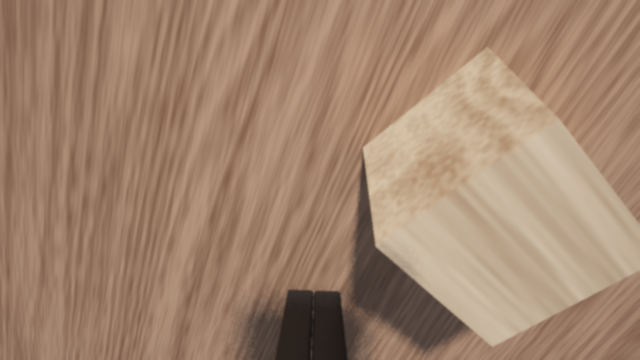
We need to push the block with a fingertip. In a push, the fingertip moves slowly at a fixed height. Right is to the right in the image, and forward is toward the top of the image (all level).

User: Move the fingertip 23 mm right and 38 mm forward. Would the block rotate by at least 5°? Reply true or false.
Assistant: true
